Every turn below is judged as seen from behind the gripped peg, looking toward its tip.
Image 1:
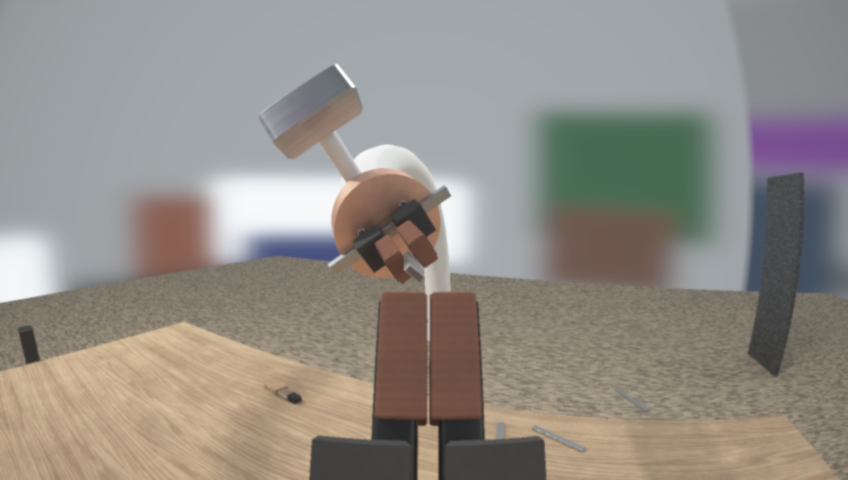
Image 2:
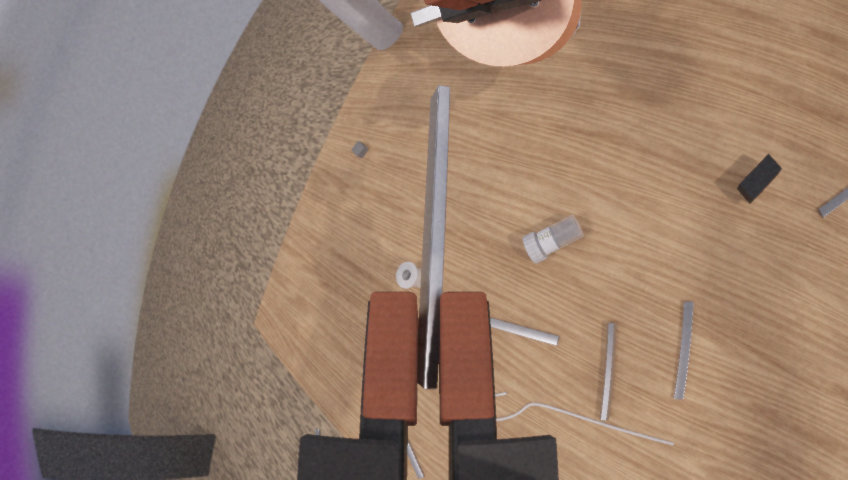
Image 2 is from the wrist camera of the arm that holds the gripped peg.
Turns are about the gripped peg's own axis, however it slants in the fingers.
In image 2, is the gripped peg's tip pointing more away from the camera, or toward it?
away
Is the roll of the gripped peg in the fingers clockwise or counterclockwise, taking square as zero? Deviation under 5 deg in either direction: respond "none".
clockwise
